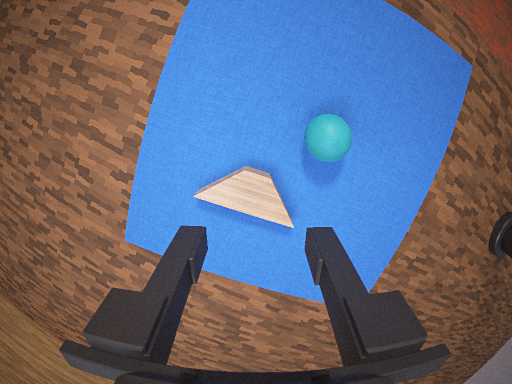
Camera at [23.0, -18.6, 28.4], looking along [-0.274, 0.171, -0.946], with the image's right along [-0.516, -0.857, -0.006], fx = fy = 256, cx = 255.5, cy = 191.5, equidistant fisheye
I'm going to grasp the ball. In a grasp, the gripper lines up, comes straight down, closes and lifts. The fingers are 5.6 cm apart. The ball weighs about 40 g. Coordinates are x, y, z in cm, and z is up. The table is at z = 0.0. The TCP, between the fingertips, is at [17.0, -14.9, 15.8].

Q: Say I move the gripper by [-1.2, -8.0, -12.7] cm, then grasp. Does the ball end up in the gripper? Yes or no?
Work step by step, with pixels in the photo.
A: Open fingertips: [303, 147] and [354, 149]
Their height above the table: 3.0 cm
Way in: clear.
The fingers overlap it by 2.0 cm from their tips.
Width at the pads: 4.7 cm
Once gripped, the pads press on it about 15° from head-on.
Weight: about 40 g
Center of mass: [328, 137], 1.0 cm horizontally from the middle of where it's gripped
The pads can hold that.
Answer: Yes
